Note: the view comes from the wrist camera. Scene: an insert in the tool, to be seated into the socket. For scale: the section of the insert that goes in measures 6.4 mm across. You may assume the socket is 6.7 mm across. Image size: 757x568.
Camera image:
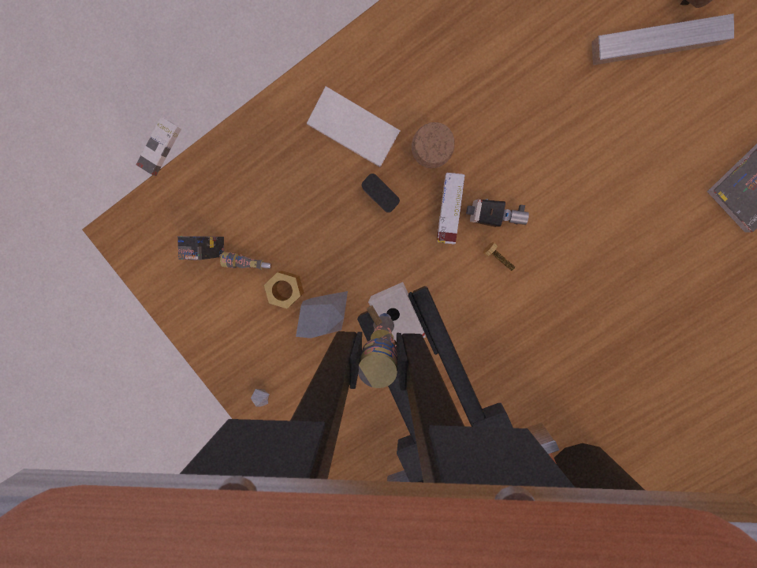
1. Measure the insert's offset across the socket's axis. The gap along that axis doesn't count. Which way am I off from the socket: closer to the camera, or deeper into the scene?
Deeper into the scene.
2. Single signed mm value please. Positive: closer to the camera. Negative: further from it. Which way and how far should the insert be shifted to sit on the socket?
0.8
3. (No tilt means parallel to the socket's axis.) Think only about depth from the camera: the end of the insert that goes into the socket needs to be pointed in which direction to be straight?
Away from the camera
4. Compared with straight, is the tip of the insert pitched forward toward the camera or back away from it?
The tip is pitched forward toward the camera.
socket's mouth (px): [393, 314]
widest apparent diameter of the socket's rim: 13 px
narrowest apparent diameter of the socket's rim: 12 px
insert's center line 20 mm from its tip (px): [382, 337]
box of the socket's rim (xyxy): [386, 308, 399, 320]
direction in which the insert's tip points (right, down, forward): [0.09, -0.32, 0.94]
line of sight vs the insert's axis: 26°
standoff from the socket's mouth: 6.0 mm
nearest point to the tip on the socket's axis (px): [392, 317]
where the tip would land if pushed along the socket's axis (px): [385, 314]
